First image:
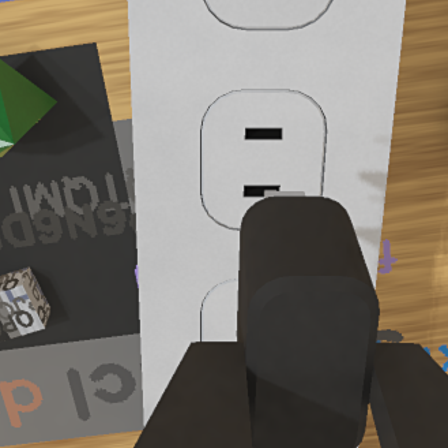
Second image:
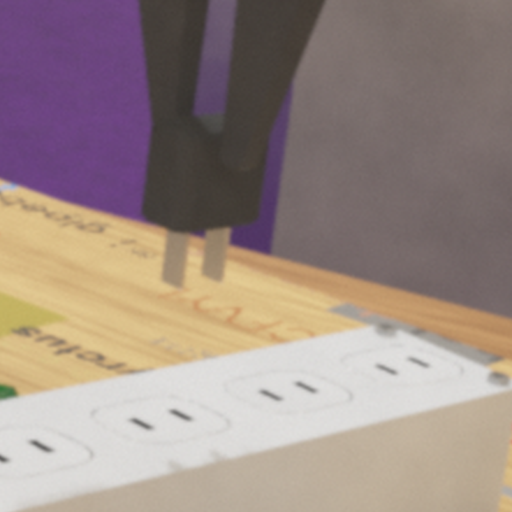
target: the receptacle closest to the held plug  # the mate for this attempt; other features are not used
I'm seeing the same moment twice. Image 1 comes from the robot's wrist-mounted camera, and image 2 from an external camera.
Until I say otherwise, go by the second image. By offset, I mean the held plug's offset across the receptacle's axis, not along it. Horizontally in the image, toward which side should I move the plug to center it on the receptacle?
The left.
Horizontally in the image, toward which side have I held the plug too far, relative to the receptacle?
The right.
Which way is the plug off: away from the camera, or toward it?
away
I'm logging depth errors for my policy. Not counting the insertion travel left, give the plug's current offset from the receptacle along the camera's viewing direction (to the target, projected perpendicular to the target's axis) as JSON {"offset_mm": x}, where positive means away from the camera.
{"offset_mm": 2.1}
